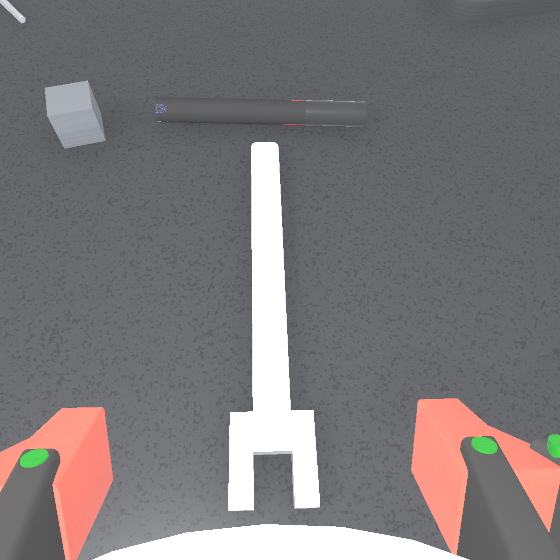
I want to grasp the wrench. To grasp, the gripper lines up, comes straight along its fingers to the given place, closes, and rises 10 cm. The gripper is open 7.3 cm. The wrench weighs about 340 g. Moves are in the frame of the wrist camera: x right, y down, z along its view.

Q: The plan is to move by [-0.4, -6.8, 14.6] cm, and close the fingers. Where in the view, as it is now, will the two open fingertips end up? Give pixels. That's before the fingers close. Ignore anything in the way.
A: [201, 229] and [330, 228]

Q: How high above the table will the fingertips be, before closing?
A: 1.4 cm

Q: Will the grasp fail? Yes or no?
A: No

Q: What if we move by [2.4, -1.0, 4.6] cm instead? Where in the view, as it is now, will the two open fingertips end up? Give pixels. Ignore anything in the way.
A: [231, 365] and [443, 361]

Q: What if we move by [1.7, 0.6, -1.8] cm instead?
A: [162, 508] and [525, 496]

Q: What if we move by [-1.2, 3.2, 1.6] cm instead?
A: [88, 541] and [354, 531]

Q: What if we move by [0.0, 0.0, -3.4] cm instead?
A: [29, 521] and [474, 506]

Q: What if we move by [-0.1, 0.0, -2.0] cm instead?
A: [65, 482] and [439, 471]

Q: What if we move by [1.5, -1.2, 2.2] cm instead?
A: [190, 374] and [443, 369]
